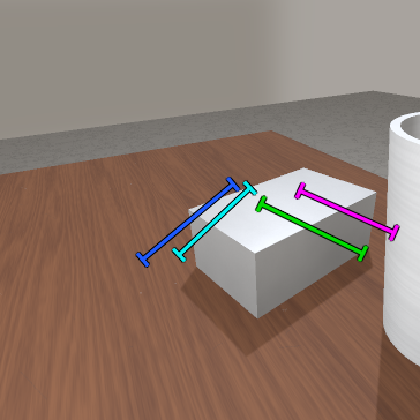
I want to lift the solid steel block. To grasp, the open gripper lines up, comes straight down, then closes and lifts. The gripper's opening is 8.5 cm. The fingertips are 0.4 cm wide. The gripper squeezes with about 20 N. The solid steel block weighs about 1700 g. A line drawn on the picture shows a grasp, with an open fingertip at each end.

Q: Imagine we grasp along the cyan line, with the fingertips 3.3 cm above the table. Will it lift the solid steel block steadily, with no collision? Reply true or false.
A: false
